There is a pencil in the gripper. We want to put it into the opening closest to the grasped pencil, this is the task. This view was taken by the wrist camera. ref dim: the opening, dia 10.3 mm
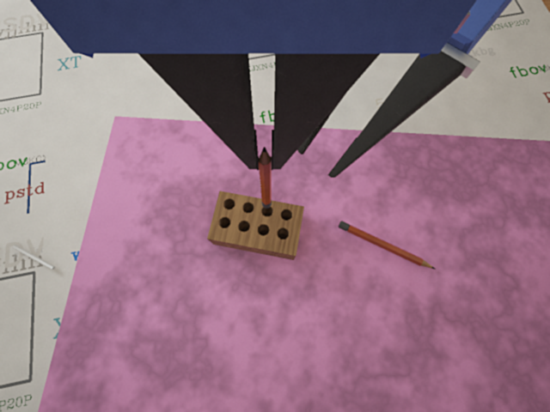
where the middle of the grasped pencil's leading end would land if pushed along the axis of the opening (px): x=267, y=214
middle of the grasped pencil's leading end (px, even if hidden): x=266, y=203
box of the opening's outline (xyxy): [261, 205, 273, 216]
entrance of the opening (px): x=267, y=211
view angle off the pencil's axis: 17 deg
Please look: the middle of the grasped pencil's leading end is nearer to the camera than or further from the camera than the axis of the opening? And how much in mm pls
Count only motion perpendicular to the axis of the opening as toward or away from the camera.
3.3 mm nearer
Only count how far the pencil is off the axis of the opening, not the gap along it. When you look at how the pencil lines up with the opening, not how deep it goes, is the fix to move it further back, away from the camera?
Yes
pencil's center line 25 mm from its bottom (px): x=266, y=193
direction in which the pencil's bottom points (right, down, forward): [0.00, 0.31, 0.95]
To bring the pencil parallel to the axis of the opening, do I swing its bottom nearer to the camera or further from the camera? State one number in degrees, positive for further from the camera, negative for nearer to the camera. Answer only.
0
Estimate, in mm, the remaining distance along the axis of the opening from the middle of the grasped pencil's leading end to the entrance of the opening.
Can't tell exactly from this far: about 13 to 42 mm. A closer look would help.
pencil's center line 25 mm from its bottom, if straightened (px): x=266, y=193
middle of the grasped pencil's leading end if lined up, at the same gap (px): x=266, y=200
